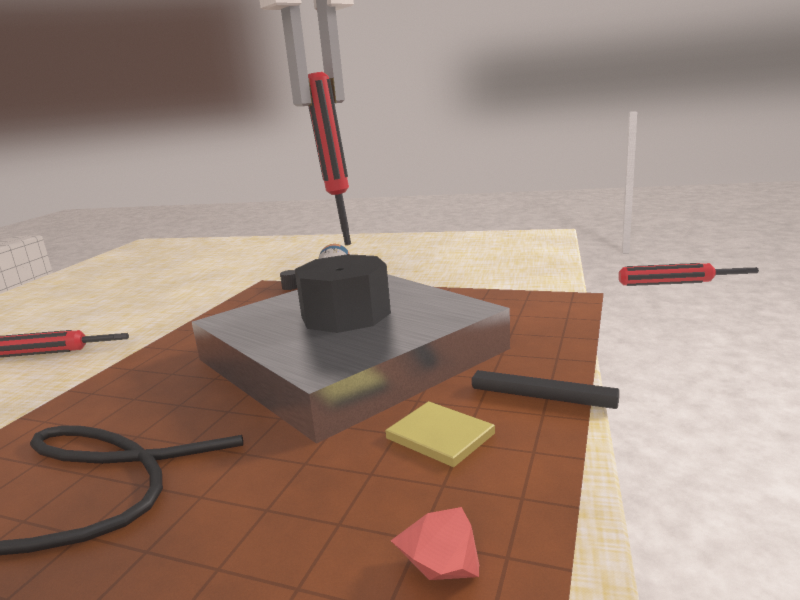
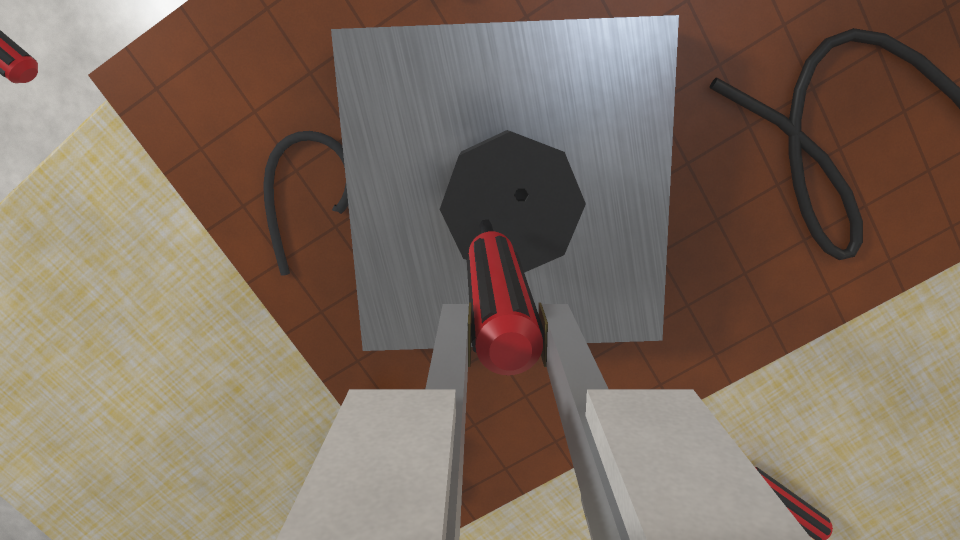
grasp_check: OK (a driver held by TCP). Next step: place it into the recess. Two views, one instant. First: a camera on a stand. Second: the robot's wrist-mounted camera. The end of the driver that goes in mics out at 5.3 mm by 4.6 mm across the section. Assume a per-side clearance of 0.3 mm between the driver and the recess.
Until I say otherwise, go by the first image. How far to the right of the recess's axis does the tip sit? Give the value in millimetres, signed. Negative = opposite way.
7.7

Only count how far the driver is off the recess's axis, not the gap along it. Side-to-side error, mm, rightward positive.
7.7 mm

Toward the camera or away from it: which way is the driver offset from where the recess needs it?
Away

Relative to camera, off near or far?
Far

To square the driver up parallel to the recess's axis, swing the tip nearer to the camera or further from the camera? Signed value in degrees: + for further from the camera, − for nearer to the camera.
3

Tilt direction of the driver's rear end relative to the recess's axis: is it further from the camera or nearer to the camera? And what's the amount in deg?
Further, 3°

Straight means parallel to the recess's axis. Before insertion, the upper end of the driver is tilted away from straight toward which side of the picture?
Left

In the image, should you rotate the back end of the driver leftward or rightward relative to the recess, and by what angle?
Rightward, 4°
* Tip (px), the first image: (348, 244)
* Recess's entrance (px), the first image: (339, 269)
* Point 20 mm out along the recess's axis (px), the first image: (336, 240)
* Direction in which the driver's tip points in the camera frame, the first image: [0.16, 0.94, 0.30]
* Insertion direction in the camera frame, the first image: [0.08, 0.94, 0.34]
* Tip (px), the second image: (485, 224)
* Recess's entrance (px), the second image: (521, 195)
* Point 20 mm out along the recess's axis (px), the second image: (524, 201)
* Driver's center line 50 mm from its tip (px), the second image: (493, 263)
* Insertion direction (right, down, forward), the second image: [0.00, -0.26, 0.97]
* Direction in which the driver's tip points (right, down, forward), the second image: [-0.04, -0.33, 0.94]
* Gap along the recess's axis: 11.9 mm
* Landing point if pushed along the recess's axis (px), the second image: (485, 220)
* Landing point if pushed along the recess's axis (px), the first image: (349, 261)

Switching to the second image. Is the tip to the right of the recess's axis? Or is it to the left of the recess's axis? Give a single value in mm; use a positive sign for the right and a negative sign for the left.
-15.7

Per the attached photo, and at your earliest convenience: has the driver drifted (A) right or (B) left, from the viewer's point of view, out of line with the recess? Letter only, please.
B
